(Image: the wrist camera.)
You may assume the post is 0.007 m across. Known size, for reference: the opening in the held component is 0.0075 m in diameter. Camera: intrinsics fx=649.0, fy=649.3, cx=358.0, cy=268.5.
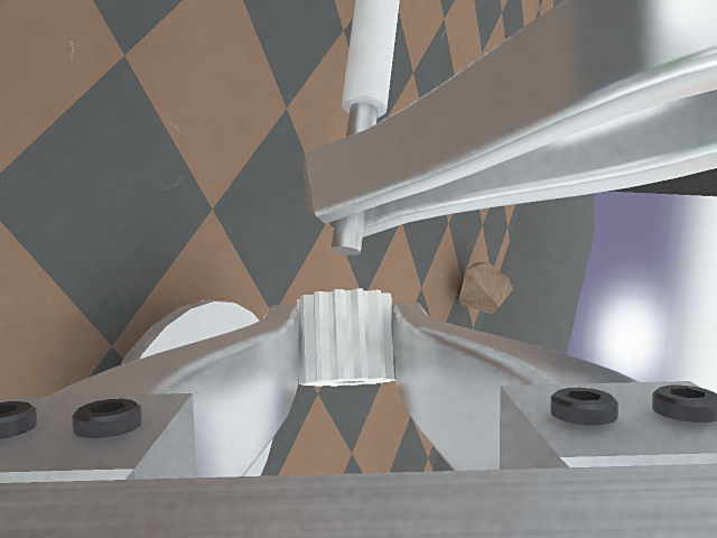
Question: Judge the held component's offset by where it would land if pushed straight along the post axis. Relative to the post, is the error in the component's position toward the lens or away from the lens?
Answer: Toward the lens

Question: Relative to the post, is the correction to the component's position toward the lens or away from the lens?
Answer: Away from the lens

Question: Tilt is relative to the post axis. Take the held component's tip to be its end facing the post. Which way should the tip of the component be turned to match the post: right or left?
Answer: Right

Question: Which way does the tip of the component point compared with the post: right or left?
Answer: Left

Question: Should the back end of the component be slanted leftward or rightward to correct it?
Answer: It should be slanted leftward.

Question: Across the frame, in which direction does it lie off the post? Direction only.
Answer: right

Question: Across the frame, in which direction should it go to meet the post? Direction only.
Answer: left
